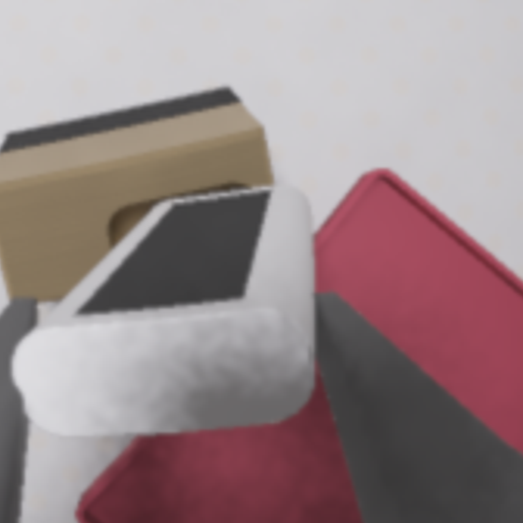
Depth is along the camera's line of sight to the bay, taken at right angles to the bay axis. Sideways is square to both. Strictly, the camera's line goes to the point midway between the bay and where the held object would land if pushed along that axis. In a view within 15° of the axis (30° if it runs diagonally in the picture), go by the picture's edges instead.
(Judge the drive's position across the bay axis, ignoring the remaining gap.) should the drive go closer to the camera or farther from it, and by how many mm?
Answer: farther from the camera, 4 mm
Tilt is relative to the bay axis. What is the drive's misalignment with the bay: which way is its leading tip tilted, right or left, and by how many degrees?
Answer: Right, 10 degrees
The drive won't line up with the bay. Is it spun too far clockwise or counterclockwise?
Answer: It's spun 2° too far clockwise.
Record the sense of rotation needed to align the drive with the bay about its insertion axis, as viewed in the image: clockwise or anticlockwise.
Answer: anticlockwise
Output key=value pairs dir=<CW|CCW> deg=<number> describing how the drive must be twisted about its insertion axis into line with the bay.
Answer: dir=CCW deg=2
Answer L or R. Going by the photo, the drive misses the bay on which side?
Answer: R
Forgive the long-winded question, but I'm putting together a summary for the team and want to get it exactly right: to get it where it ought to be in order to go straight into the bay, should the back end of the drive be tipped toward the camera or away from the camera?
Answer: Away
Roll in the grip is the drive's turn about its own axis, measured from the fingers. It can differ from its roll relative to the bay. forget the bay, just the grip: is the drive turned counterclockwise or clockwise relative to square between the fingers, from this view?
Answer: counterclockwise
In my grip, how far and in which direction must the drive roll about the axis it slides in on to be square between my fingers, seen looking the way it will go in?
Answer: 9° clockwise
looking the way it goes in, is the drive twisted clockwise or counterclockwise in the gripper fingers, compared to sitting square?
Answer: counterclockwise
